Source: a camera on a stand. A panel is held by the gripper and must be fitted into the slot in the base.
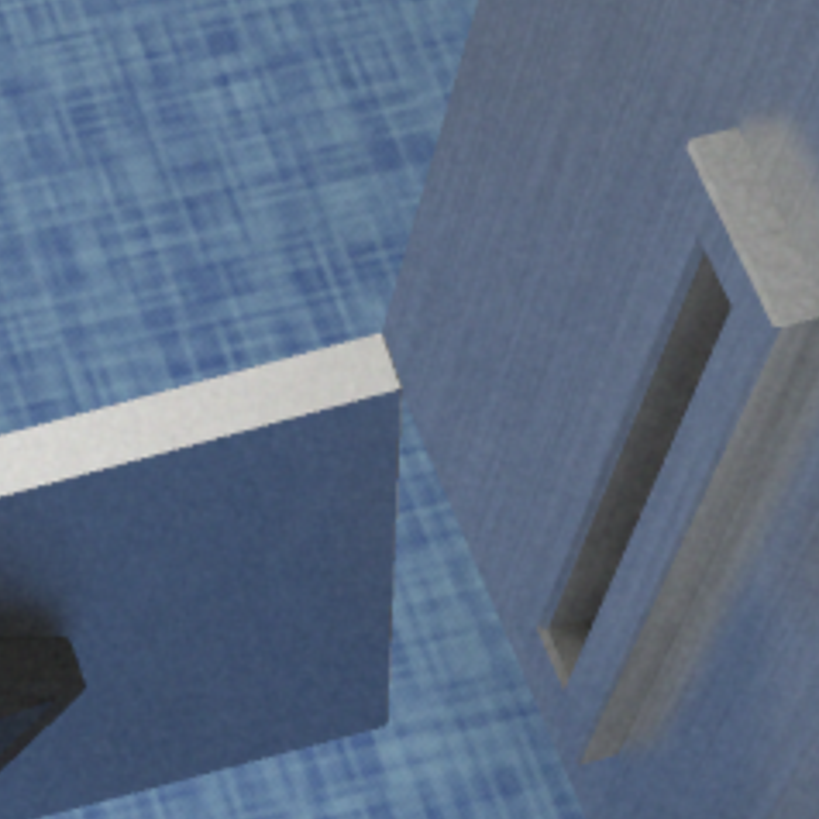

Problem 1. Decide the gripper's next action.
Swing the panel's back end 9° nearer to the camera, pivoting on its leading end. Then slide it straight in.
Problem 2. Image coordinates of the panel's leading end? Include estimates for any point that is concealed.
x=386, y=545
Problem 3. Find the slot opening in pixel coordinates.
x=625, y=482
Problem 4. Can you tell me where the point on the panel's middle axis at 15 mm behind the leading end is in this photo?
x=205, y=594
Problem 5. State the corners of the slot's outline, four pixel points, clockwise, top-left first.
x=699, y=247, x=726, y=304, x=562, y=681, x=540, y=631
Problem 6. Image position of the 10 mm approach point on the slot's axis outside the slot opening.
x=509, y=513
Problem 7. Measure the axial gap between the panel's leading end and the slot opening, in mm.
20.5
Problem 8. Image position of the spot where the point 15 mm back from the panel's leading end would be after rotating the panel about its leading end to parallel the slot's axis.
x=209, y=593
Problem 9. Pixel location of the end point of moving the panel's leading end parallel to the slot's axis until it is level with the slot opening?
x=625, y=482
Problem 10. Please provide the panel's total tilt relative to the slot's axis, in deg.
9
